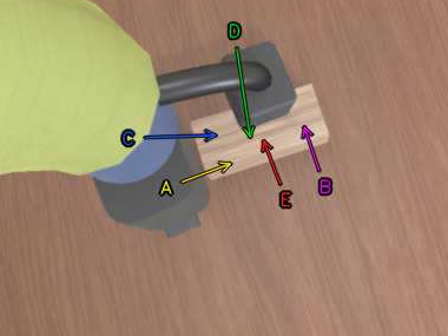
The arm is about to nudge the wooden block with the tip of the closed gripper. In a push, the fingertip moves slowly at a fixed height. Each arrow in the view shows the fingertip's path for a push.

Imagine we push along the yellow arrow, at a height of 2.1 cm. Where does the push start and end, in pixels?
From (181, 182) to (230, 163)

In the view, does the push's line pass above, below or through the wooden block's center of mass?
Below it

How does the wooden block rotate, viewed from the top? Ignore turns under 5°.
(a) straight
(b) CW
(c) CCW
c
